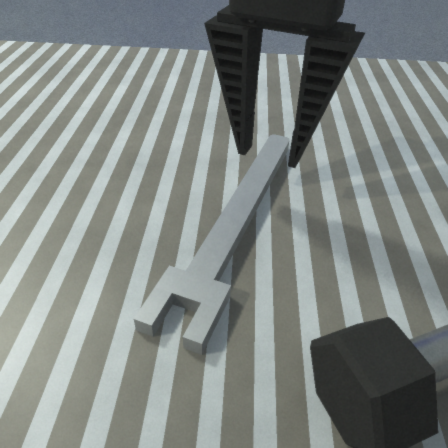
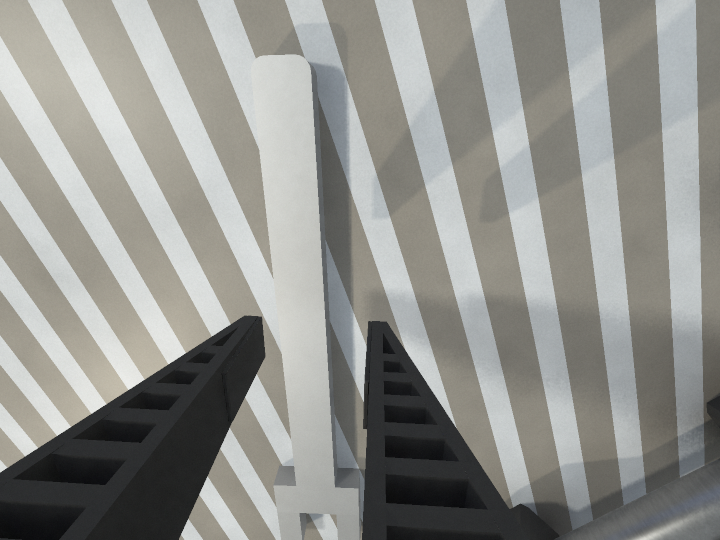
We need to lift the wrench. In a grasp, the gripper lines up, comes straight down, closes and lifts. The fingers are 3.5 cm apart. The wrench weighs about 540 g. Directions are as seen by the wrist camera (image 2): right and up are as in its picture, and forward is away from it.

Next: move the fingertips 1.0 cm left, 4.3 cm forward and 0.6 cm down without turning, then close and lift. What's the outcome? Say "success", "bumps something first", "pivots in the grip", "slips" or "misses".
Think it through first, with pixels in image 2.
Open fingertips: (267, 332) and (343, 335)
Their height above the table: 0.6 cm
Way in: clear.
The fingers overlap it by 0.6 cm from their tips.
Width at the pads: 2.0 cm
Once gripped, the pads press on it head-on.
Weight: about 540 g
Center of mass: (309, 378), 2.5 cm horizontally from the middle of where it's gripped
The pads can hold that.
Answer: success

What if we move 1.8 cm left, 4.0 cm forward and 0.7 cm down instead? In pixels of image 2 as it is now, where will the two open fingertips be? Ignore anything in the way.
(246, 336) and (324, 340)

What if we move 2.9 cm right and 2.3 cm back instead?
(348, 351) and (476, 357)
